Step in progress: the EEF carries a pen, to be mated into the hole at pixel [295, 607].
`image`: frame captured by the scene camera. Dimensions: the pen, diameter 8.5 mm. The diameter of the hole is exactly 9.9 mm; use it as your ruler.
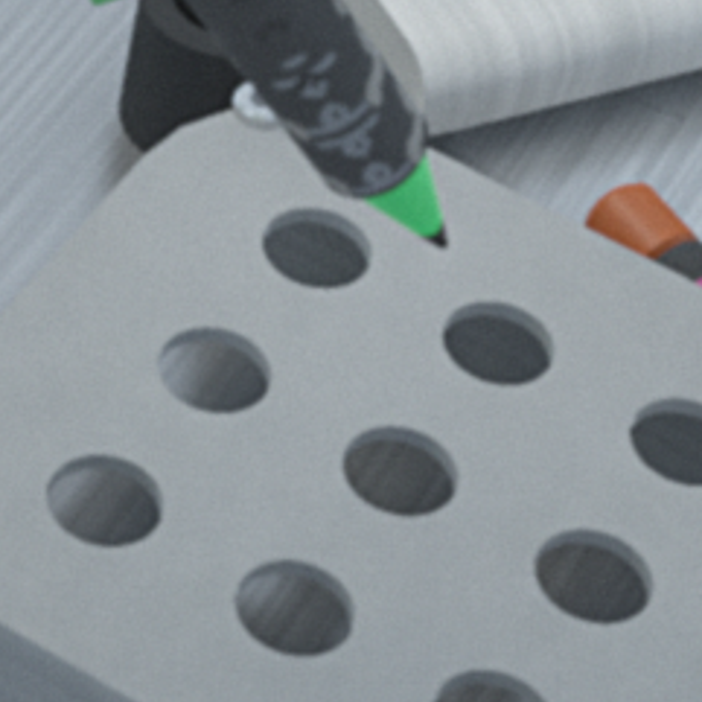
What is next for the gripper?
Swing the pen's top 28° to the right and 19° away from the viewer, pivoting on its bottom. Shift the pen 3 mm to the left and 6 mm toward the viewer. Then guide it straight in.
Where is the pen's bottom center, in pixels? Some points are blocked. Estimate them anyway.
x=443, y=244
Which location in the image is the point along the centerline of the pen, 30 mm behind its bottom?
x=287, y=31
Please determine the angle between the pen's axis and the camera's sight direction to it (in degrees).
37°
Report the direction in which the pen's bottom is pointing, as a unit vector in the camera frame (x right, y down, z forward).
[0.49, 0.50, 0.72]
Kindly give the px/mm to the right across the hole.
12.5
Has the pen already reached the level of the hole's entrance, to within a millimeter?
no
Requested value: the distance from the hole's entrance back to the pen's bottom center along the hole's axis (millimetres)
39 mm
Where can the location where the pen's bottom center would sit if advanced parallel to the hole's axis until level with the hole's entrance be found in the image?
x=350, y=565
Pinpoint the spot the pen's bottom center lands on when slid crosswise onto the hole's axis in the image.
x=383, y=287
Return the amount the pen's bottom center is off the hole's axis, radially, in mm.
7 mm
